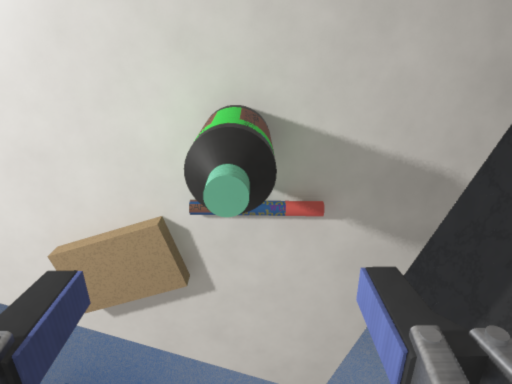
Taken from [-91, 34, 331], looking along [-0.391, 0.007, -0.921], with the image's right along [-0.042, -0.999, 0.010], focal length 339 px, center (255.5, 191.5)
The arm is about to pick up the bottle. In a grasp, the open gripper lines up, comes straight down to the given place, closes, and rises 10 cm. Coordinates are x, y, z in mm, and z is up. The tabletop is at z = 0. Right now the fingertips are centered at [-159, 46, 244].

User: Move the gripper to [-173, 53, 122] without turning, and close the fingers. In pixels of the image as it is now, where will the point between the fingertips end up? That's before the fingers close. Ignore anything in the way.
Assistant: [229, 183]

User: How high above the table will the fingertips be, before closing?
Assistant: 122 mm

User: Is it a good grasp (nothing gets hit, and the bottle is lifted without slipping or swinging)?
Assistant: Yes.

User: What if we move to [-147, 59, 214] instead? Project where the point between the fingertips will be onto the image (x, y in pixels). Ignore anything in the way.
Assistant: [194, 211]

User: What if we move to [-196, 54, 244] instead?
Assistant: [208, 371]

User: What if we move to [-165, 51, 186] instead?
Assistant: [224, 218]

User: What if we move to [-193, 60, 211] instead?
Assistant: [204, 300]

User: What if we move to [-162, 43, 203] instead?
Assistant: [238, 228]

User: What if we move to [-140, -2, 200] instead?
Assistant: [344, 173]

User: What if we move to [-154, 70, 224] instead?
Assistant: [161, 241]
